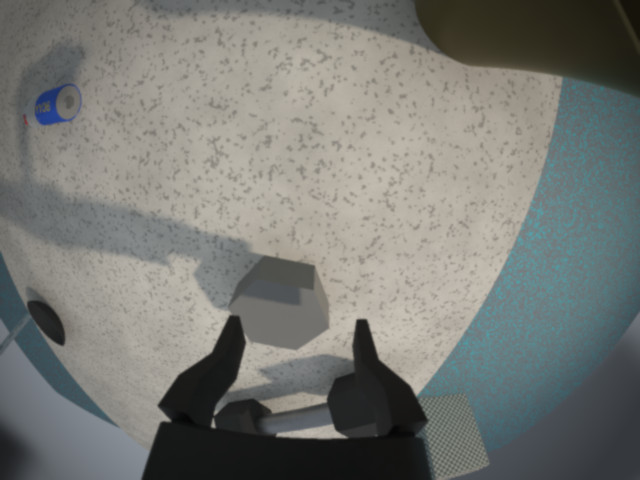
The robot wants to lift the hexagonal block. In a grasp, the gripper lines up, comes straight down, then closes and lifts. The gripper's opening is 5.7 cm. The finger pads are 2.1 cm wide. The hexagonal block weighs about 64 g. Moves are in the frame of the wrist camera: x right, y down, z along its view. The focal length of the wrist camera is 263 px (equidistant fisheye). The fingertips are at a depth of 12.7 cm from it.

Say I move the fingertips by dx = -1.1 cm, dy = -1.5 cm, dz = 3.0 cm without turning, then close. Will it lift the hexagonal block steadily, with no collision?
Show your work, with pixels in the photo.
Open fingertips: [238, 290] and [330, 293]
Their height above the table: 1.8 cm
Way in: a finger hits the hexagonal block at [238, 311].
Answer: No.
